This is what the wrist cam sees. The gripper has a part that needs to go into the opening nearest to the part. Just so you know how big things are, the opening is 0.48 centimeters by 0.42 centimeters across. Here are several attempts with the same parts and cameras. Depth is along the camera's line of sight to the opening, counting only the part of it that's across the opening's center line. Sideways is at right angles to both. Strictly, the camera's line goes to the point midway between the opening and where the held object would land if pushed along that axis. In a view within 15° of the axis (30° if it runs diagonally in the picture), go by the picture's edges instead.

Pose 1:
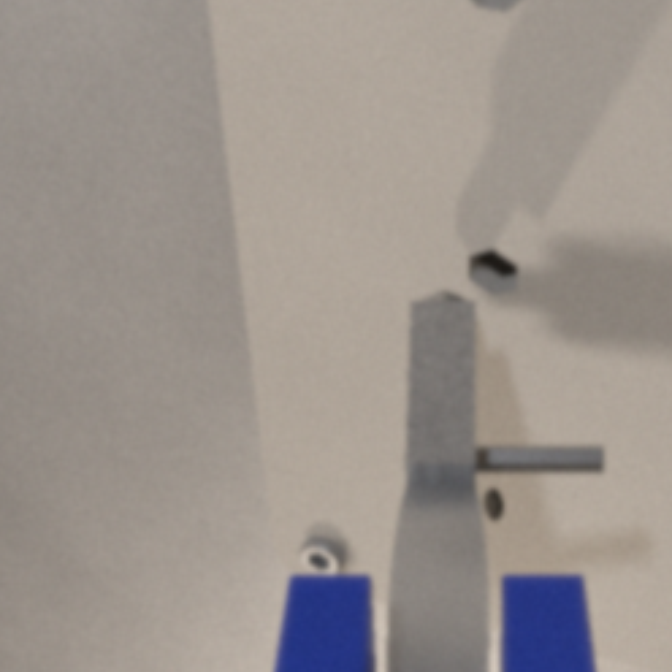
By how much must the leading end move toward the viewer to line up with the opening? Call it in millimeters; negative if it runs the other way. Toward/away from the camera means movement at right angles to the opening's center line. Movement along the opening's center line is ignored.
3.0

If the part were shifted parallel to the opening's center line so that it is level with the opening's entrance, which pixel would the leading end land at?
(456, 284)

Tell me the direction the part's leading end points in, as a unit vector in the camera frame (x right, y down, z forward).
[0.00, -0.73, 0.68]

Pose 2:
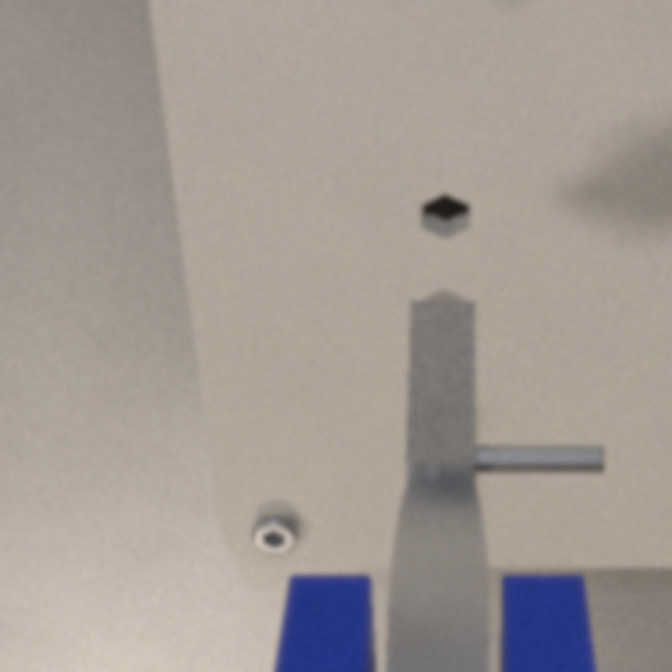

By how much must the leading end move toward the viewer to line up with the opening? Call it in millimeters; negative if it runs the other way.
0.0

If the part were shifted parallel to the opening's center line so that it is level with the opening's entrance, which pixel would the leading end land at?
(445, 216)

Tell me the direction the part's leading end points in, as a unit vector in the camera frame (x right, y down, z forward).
[0.00, -0.73, 0.68]

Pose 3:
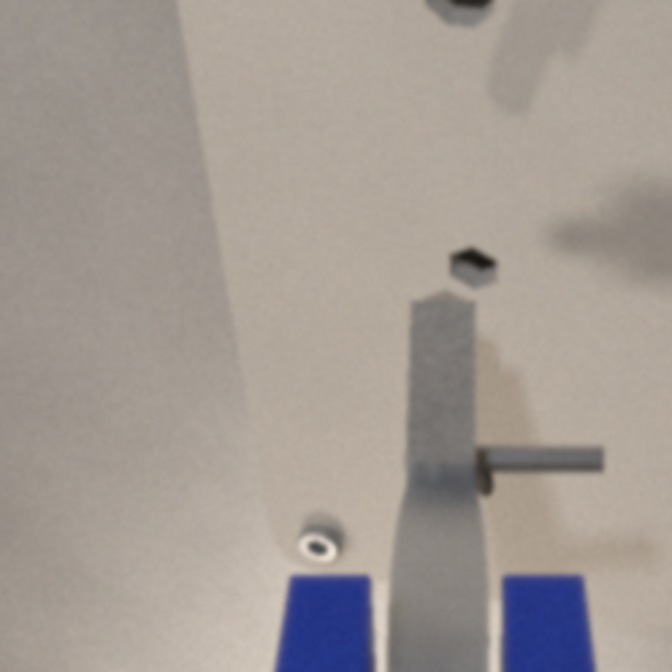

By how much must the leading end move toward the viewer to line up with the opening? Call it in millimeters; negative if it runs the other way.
-2.7

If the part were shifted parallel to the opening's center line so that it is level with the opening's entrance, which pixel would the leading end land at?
(468, 241)

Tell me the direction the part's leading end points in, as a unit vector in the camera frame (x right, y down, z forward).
[0.00, -0.73, 0.68]

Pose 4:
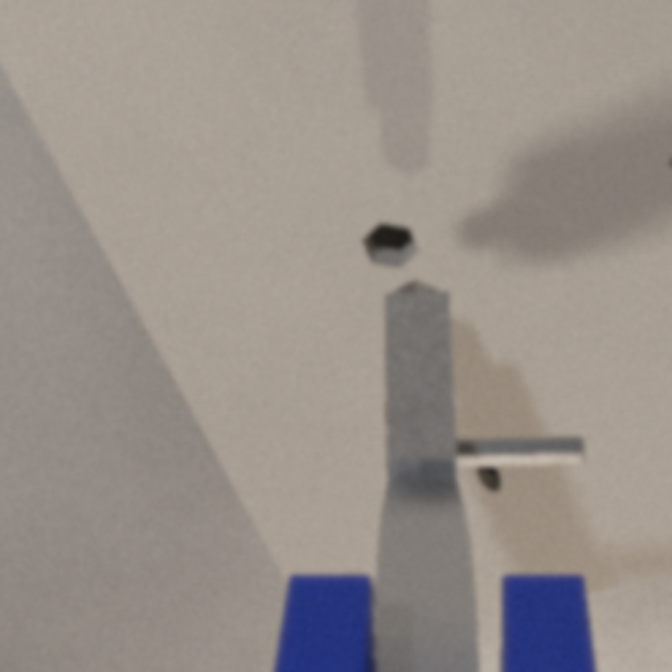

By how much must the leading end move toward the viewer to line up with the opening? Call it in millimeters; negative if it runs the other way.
0.9

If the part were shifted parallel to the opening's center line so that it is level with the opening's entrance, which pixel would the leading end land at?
(419, 257)

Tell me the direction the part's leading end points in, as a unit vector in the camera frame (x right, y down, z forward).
[-0.04, -0.75, 0.66]

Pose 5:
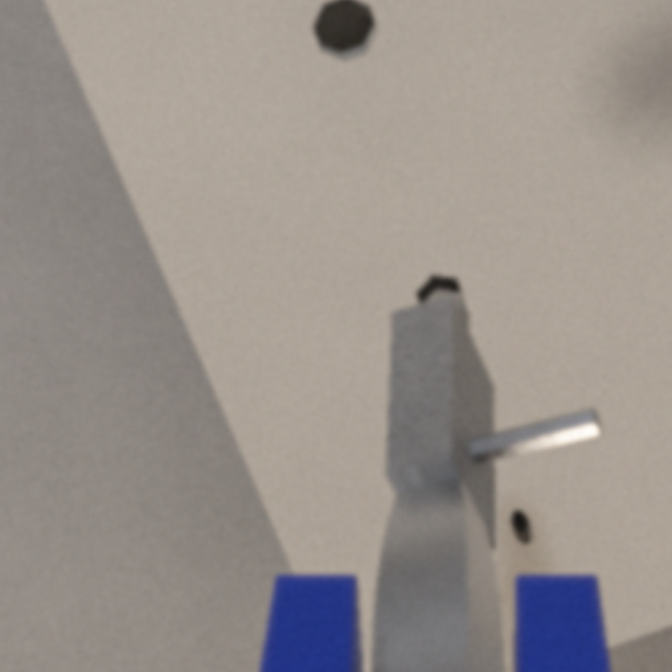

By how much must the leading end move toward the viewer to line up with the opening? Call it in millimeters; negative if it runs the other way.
-8.8

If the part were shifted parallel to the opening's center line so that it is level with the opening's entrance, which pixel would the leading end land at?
(410, 213)

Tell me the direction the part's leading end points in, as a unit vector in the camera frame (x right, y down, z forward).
[0.00, -0.73, 0.68]

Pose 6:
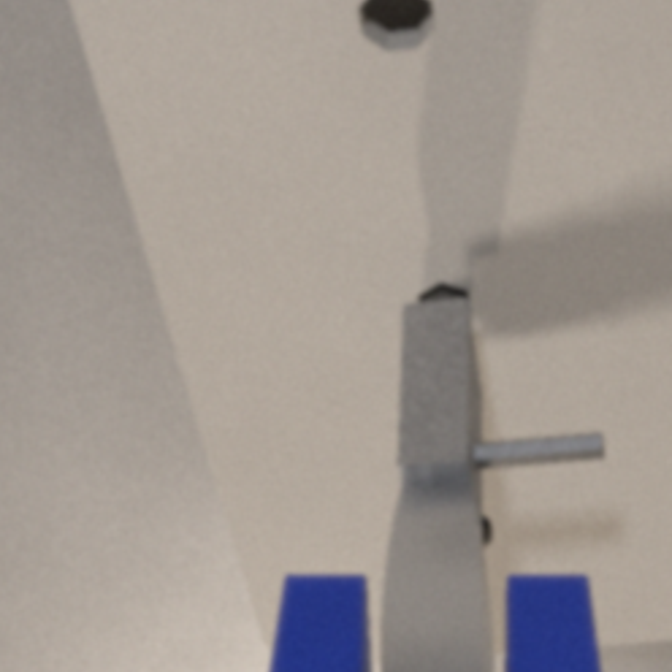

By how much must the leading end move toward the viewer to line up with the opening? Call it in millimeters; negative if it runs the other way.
0.0

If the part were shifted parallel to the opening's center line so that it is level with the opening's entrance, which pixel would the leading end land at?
(444, 305)

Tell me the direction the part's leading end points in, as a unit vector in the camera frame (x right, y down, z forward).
[0.00, -0.73, 0.68]

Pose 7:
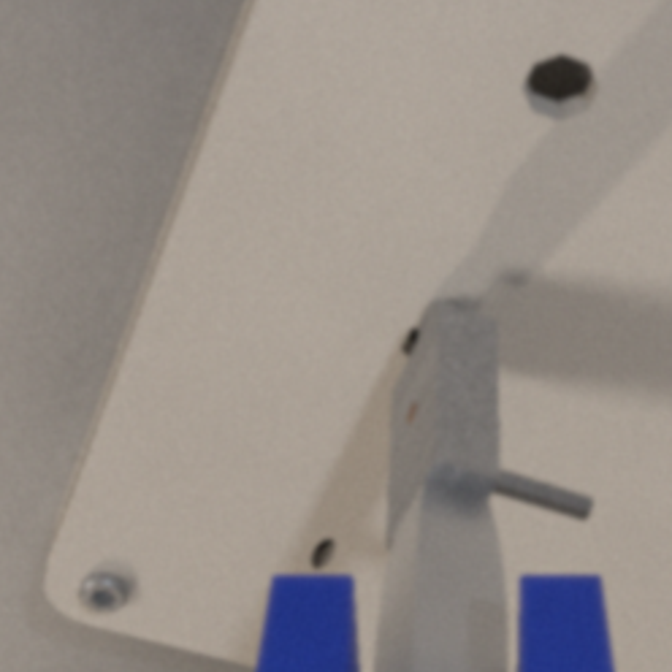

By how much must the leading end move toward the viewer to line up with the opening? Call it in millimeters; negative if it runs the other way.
-3.5

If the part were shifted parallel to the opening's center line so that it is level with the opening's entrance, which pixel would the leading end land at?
(444, 313)

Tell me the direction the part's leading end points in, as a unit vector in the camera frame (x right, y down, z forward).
[0.00, -0.72, 0.69]

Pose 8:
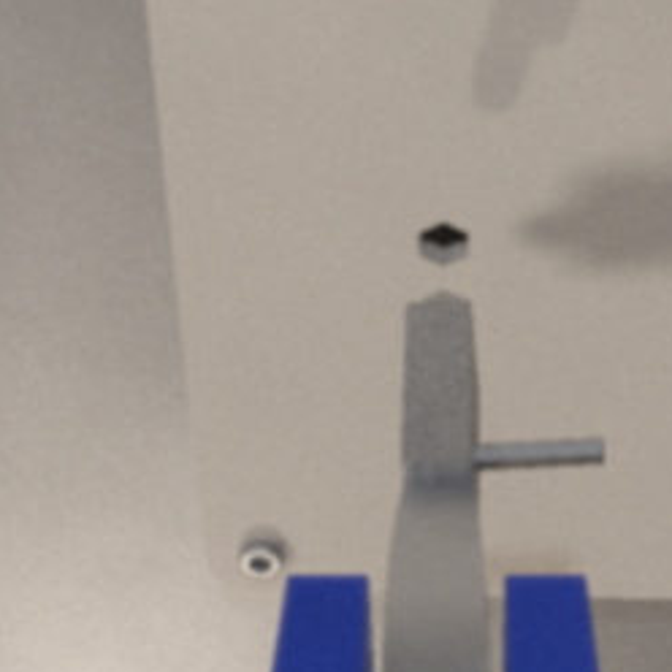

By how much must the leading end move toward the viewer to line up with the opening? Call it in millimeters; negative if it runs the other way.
-0.1

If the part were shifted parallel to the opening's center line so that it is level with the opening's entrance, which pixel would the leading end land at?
(445, 244)

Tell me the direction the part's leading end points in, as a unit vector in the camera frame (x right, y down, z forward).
[0.00, -0.73, 0.68]
